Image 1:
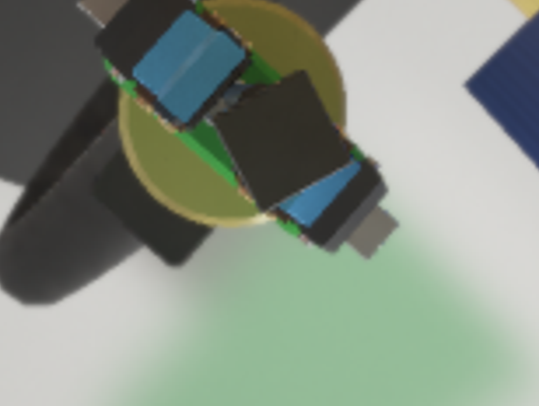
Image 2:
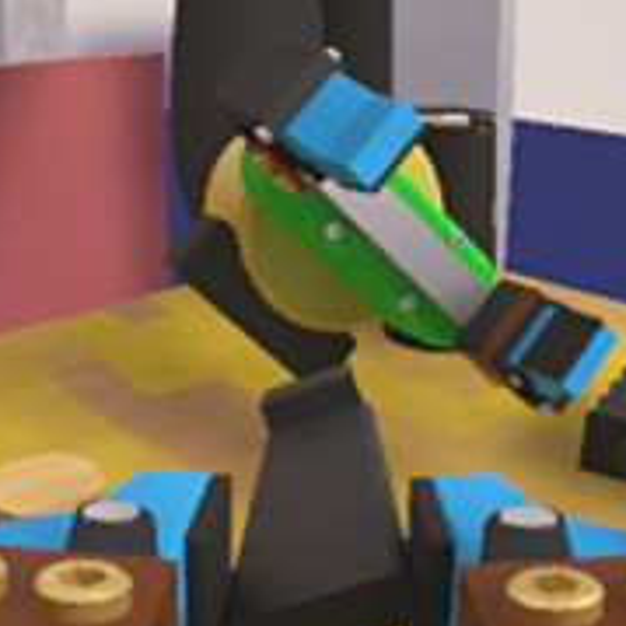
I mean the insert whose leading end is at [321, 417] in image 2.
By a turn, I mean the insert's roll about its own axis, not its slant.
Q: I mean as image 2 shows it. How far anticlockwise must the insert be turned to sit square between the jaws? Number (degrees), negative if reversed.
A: -20
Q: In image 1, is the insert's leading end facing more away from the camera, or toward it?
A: toward
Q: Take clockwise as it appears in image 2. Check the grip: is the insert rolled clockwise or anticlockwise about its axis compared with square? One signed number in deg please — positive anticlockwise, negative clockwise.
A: 20
